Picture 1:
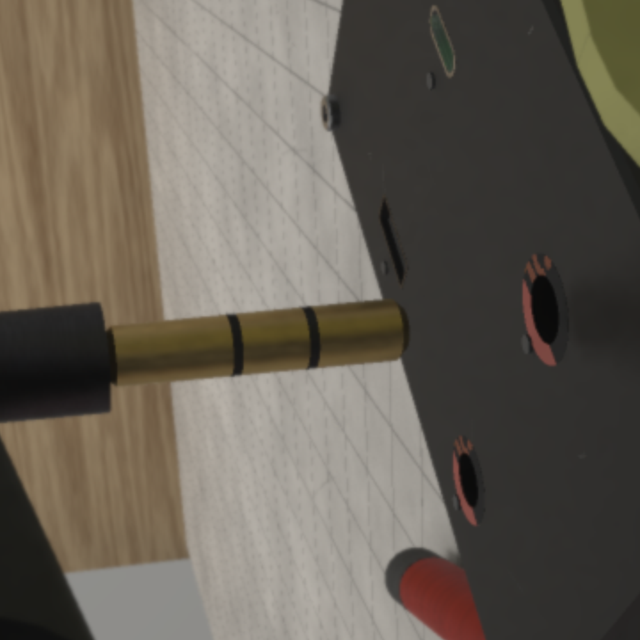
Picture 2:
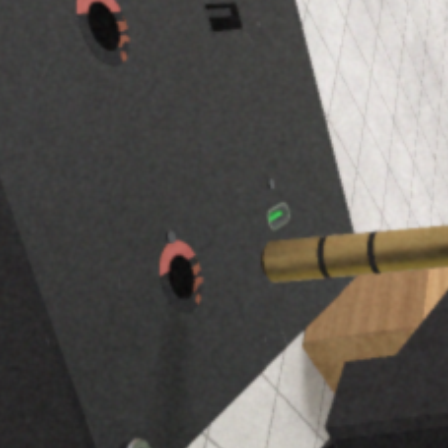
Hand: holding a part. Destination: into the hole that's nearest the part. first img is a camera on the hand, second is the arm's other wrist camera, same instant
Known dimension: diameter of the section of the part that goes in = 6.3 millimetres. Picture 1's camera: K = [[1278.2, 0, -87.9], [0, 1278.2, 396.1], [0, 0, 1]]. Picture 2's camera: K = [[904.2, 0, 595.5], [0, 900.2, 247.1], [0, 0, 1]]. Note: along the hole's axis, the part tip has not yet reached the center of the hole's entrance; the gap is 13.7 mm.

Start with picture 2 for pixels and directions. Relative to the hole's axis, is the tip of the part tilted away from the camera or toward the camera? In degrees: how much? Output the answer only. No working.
Toward, 1°
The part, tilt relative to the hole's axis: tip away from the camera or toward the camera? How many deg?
Toward, 1°
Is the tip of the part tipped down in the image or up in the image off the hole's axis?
Up
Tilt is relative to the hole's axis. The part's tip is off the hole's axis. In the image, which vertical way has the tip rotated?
Up
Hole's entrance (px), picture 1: [544, 309]
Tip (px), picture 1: [402, 328]
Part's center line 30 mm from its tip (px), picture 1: [104, 357]
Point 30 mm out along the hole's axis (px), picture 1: [238, 350]
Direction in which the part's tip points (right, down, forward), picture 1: [0.99, -0.09, -0.07]
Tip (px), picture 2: [267, 262]
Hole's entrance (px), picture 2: [181, 277]
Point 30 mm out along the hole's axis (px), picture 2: [371, 248]
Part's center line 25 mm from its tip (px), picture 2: [430, 247]
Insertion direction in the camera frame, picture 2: [-0.98, 0.14, 0.10]
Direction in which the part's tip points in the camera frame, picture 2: [-0.99, 0.09, 0.07]
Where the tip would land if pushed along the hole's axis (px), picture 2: [181, 275]
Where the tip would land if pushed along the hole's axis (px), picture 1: [543, 309]
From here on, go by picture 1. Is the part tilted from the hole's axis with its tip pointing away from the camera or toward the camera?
Away
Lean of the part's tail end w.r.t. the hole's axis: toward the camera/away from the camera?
Toward
